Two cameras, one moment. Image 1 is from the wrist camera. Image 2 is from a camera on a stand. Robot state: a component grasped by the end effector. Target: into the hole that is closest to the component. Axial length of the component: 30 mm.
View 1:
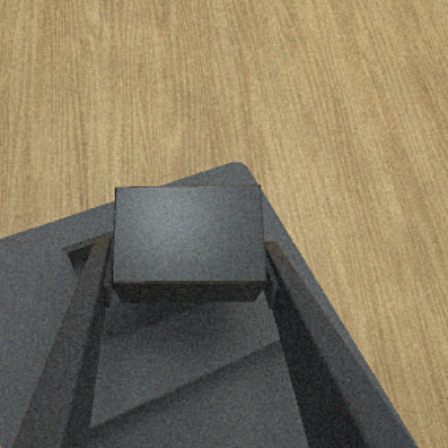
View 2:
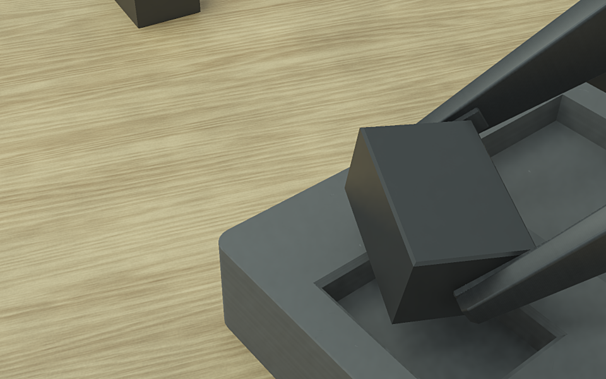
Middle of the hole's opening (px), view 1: (148, 269)
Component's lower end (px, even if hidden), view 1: (187, 259)
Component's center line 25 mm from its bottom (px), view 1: (187, 236)
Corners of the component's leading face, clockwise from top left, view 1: (126, 220), (246, 219), (251, 300), (124, 301)
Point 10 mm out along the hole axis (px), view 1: (150, 260)
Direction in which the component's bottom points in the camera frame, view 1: [0.04, 0.29, 0.96]
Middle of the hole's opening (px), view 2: (436, 307)
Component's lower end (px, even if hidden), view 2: (422, 247)
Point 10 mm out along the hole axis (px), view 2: (440, 285)
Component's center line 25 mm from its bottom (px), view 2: (441, 195)
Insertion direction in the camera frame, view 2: [-0.01, 0.76, 0.65]
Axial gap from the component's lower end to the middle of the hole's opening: 11.6 mm
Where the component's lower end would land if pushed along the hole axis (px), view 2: (418, 273)
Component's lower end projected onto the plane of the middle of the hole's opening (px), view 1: (183, 269)
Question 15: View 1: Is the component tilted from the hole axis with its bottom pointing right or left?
Right
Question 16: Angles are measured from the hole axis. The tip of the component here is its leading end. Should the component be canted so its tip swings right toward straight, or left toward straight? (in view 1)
Left
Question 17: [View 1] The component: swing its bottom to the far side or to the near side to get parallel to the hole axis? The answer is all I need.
Near side
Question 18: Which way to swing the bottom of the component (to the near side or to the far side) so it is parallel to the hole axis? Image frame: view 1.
Near side
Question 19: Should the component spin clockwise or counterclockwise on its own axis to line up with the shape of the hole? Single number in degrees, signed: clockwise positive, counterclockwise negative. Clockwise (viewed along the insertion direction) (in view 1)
-24.8
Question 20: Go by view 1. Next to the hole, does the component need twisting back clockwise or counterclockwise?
counterclockwise
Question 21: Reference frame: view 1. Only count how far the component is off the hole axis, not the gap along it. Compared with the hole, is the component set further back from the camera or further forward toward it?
Further back
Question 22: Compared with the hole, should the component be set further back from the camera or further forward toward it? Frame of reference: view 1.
Further forward
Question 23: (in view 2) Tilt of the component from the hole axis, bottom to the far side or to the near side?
Far side
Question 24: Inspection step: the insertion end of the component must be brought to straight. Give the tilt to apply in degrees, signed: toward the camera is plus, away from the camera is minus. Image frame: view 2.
4.9°
